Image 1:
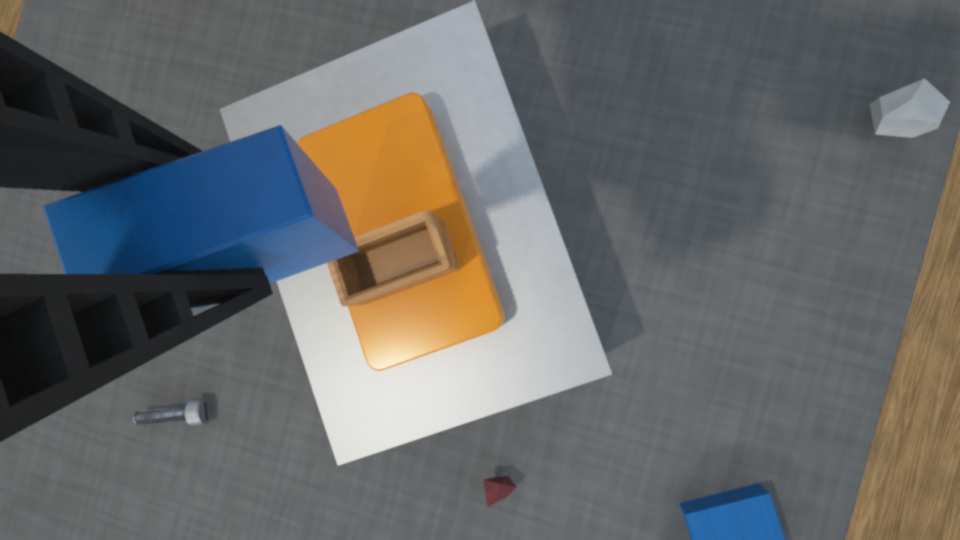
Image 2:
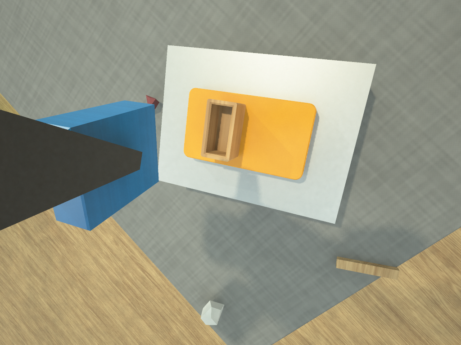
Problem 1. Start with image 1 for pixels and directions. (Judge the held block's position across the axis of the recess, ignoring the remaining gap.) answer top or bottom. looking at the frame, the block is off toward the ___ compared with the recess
bottom

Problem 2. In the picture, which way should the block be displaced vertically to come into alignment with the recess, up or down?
Up

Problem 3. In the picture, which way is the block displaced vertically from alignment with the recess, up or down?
Down

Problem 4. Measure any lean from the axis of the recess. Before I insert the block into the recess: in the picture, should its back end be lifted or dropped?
Dropped

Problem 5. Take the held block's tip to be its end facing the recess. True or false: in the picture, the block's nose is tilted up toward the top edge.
False

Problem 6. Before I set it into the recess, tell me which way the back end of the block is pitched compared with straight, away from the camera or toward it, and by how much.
Toward the camera by 10.0°

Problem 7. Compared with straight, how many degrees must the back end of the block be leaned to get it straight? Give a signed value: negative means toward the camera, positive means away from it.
+10.0°

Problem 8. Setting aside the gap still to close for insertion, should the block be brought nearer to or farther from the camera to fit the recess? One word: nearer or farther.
farther

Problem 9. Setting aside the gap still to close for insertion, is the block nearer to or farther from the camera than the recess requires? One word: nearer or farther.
nearer
